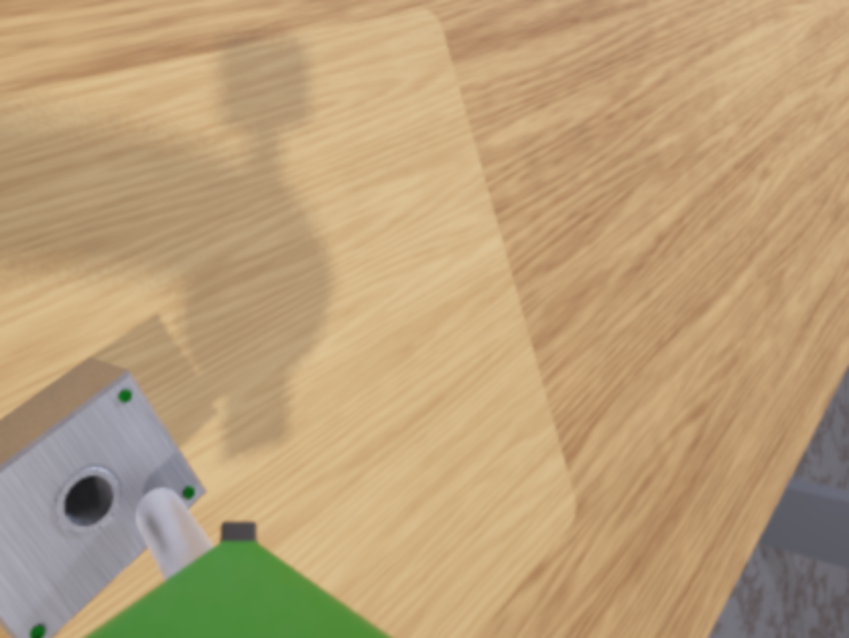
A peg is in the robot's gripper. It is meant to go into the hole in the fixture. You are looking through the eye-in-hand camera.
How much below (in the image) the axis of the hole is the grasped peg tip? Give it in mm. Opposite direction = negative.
+4.4
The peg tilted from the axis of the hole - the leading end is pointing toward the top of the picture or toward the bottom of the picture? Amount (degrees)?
3° up
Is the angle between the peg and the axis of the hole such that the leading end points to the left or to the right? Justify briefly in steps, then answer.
Leading end at x=159, y=511
30 mm back along its center line: x=186, y=557
If it were straight, that would be at x=203, y=548
The difference has a component of 16.9 px to the left
At about 3.74 px/mm, that's 16.9 / 3.74 = 4.5 mm
Its back end leans asin(4.5 / 30) = 9° that way, so its leading end points to the right
So: Right
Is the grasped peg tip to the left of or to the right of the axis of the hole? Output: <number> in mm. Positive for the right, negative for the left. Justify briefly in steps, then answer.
Leading end at x=159, y=511, hole at x=89, y=500
Gap along the axis ≈ 7.9 mm
Pushed straight in, it lands at x=149, y=503
Its miss has a component of 61.7 px to the right
Scale that way ≈ 3.33 px/mm
Offset = 61.7 / 3.33 = 18.5 mm
So: +18.5
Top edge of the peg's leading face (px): x=159, y=488
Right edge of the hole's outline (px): x=113, y=496
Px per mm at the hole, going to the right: 3.5
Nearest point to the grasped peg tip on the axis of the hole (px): x=96, y=509
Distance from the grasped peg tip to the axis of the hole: 19.0 mm
